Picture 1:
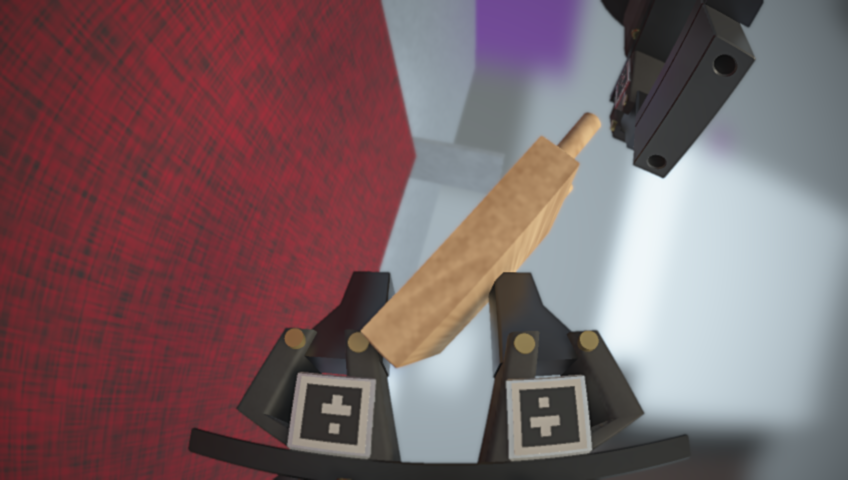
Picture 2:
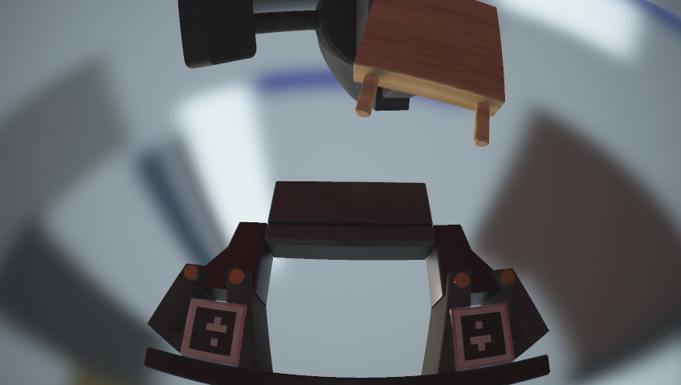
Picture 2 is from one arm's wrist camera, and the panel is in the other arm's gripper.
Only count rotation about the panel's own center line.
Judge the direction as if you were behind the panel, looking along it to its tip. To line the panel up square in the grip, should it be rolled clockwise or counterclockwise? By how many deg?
12° clockwise
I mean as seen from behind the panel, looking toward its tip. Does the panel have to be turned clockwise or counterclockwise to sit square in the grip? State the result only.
Clockwise
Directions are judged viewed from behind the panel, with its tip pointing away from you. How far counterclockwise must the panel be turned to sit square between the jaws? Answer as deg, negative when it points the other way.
-12
